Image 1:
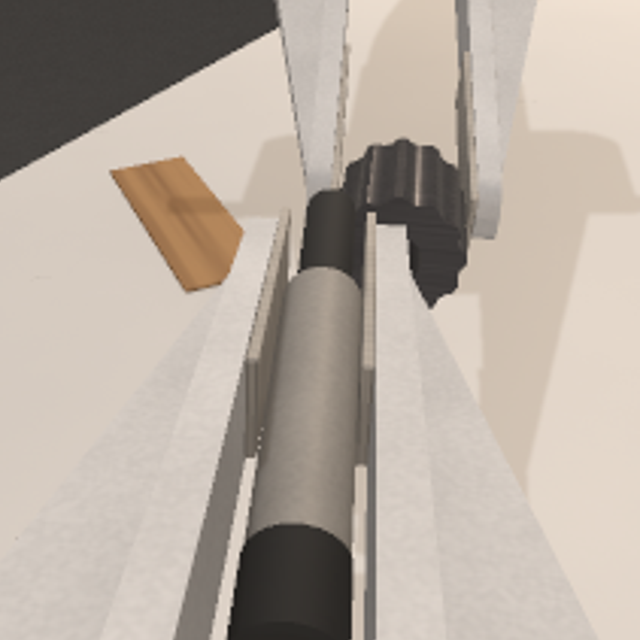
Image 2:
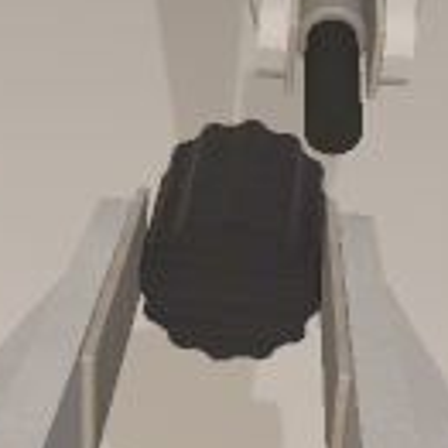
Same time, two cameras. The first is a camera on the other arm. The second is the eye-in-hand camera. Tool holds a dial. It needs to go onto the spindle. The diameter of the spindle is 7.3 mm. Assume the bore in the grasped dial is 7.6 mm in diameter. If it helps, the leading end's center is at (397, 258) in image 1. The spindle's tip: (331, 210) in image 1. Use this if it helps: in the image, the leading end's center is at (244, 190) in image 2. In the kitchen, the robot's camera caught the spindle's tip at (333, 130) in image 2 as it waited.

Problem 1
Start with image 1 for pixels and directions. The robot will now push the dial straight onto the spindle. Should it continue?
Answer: Not yet. Tilt the dial's back end 2° left, pivoting on its leading end. Move the dial 10.1 mm left and 8.9 mm closer to the camera. Then slide it straight on.
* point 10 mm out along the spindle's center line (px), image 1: (334, 179)
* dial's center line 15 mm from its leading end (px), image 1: (400, 210)
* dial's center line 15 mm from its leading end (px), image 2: (232, 263)
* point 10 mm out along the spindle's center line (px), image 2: (334, 176)
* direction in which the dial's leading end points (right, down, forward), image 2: [0.15, -0.58, 0.80]
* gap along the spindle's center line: 1.8 mm
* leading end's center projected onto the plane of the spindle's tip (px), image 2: (245, 182)
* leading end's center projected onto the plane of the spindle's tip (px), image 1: (397, 264)
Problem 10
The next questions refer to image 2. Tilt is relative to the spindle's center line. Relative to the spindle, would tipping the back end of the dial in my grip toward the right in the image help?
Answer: Yes
